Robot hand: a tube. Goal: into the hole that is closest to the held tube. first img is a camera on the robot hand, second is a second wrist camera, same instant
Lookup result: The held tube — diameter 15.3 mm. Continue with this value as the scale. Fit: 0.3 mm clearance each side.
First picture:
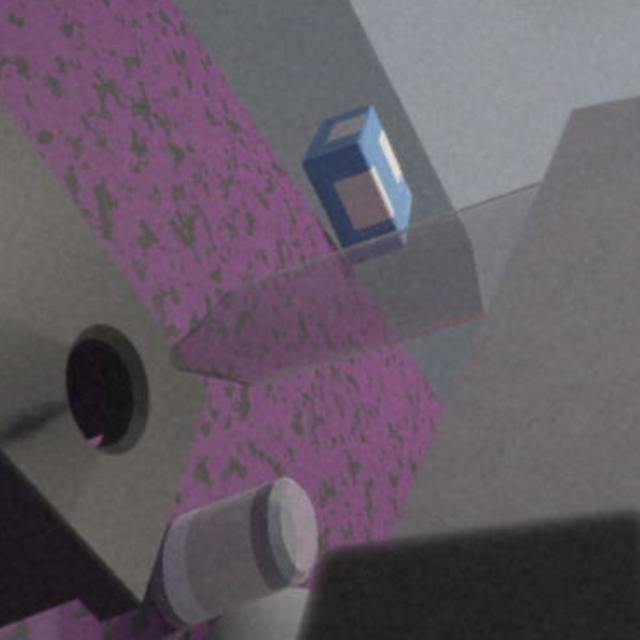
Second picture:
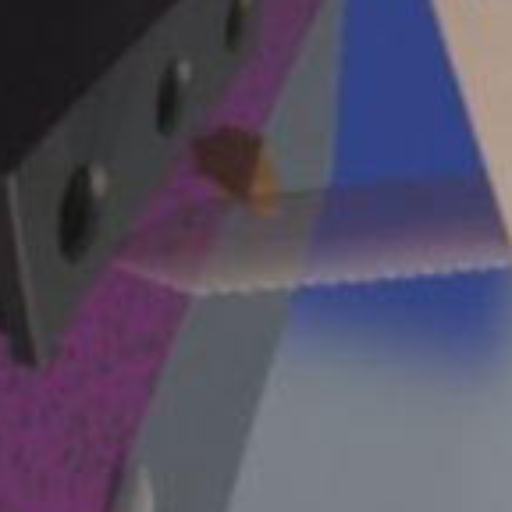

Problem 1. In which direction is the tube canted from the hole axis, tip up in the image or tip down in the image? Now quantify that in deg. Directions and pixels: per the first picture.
2° up
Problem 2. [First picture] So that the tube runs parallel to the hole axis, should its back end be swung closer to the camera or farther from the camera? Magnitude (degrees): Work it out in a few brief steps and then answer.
If it were straight, the tube would be seen about 62° from end-on
It's seen about 46° from end-on
Its back end leans 62 - 46 = 16° closer to the camera, so its tip points farther from the camera
Answer: 16° farther
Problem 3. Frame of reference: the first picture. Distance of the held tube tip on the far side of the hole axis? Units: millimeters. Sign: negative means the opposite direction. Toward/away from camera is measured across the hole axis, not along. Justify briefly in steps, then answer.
The first picture: tip at (180, 357), hole at (110, 387)
The second picture: tip at (115, 254), hole at (82, 210)
Let g be the gap along the axis, d the offset away from the first picture's camera, and s the offset downward in the first picture
s ≈ -0.7 mm
In the first picture it looks 9.6 mm out along the axis: 0.85 g + 0.52 d = 9.6
In the second picture it looks 6.0 mm across the axis (down is positive): 1.0 d + 0.08 s = 6.0
Solving: g = 7.6 mm, d = 6.1 mm
Answer: 6.1
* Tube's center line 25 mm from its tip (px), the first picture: (313, 313)
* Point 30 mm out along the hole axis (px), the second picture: (243, 246)
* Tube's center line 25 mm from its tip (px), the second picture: (253, 242)
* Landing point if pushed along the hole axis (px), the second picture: (77, 245)
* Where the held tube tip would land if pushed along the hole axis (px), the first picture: (133, 374)
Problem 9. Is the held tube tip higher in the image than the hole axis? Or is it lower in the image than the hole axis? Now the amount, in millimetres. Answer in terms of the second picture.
6.0 mm lower
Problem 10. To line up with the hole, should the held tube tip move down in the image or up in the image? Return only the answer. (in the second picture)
Up
